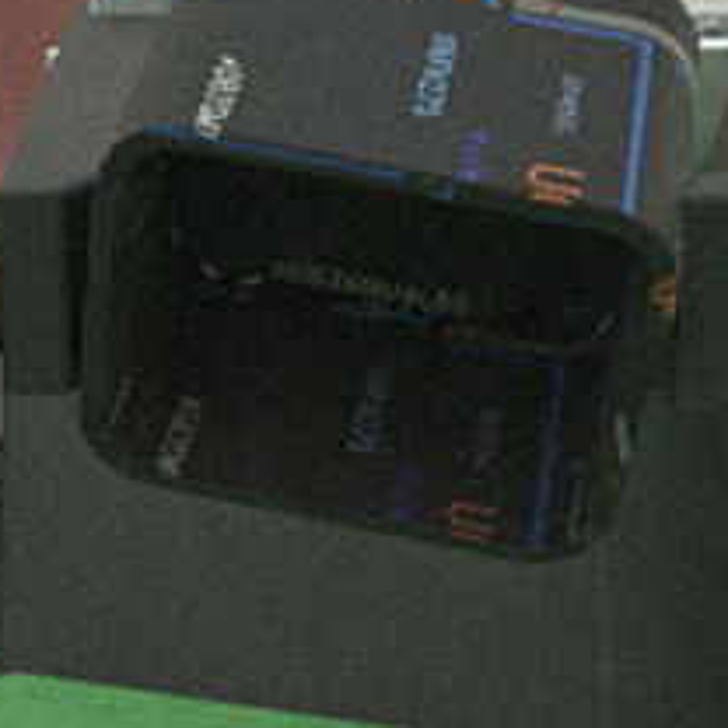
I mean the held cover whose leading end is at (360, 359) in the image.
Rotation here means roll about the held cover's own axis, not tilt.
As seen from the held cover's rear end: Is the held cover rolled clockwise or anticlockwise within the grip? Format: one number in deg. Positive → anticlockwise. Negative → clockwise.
14
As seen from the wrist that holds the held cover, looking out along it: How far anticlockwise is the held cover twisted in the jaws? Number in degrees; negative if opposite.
14
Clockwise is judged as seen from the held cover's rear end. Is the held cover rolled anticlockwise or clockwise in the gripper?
Anticlockwise
